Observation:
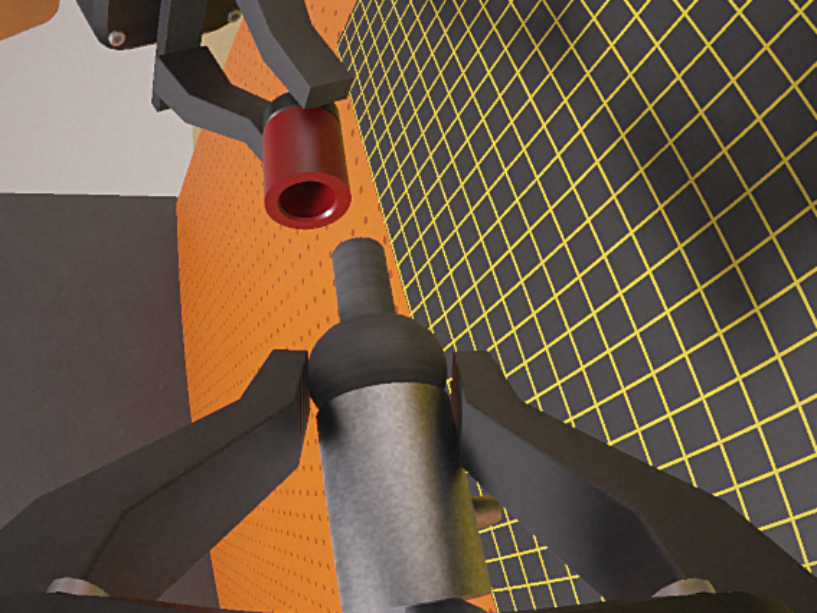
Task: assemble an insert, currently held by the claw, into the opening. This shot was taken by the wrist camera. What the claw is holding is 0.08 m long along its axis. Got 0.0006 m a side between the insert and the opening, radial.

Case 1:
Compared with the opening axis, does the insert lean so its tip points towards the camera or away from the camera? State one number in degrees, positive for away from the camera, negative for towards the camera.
0
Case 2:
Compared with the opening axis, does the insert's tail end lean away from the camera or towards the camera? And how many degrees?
0°
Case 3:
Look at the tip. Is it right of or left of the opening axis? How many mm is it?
right, 8.4 mm
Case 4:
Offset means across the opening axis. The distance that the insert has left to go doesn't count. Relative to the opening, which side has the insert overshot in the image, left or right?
Right
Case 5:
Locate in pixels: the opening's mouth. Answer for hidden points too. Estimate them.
(307, 202)
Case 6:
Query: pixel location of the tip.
(357, 252)
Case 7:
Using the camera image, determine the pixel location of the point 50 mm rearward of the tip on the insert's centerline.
(402, 524)
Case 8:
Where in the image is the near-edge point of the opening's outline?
(305, 183)
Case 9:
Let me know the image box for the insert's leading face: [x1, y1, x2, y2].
[332, 236, 382, 267]
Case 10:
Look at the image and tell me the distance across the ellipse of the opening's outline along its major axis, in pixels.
56 px
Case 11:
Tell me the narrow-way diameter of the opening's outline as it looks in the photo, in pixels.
37 px
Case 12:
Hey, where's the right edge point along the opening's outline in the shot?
(335, 198)
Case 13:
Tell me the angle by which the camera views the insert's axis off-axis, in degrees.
54°
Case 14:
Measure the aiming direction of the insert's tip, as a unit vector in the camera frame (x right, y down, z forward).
[-0.17, -0.79, 0.59]
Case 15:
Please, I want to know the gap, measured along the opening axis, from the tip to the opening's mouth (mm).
13.7 mm
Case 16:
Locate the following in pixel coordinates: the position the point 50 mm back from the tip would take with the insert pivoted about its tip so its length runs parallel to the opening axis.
(402, 524)
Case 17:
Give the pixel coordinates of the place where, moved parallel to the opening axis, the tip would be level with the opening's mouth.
(349, 197)
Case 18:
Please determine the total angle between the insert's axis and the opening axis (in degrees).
0°
